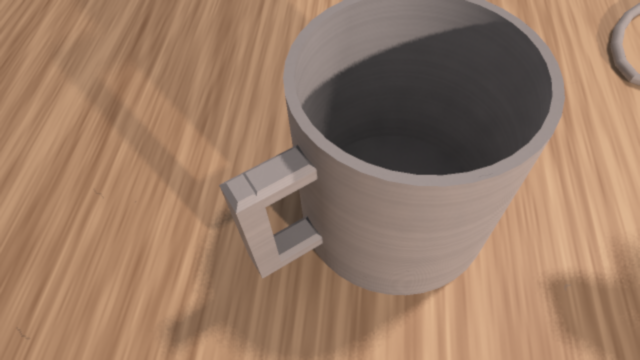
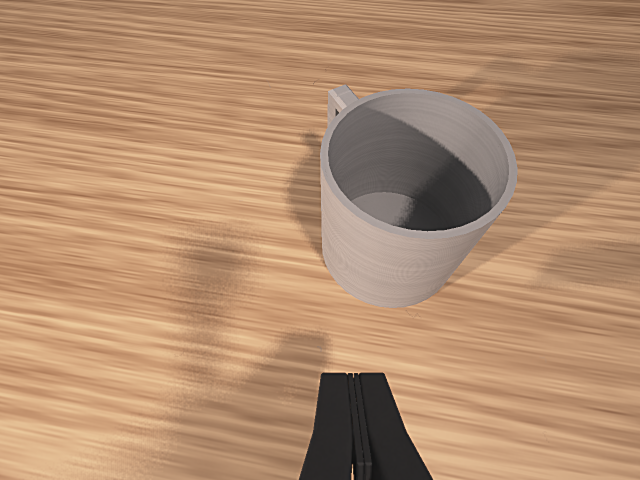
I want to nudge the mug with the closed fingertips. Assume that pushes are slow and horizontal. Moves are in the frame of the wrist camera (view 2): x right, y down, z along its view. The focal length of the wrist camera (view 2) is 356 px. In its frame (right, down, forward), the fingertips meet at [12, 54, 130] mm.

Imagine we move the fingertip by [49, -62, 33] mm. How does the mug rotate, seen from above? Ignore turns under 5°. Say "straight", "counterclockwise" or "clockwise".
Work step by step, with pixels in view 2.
The push goes from [352, 388] to [451, 222].
In view 2, it goes mostly up.
The center of mass is at [391, 207]. Projected to the push's height, it's at [401, 171].
The push's line passes right of the center of mass.
Pushing up, right of the center of mass, turns it counterclockwise.
Answer: counterclockwise

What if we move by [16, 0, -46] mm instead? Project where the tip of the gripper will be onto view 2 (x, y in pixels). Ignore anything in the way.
[435, 468]

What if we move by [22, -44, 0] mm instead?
[412, 269]
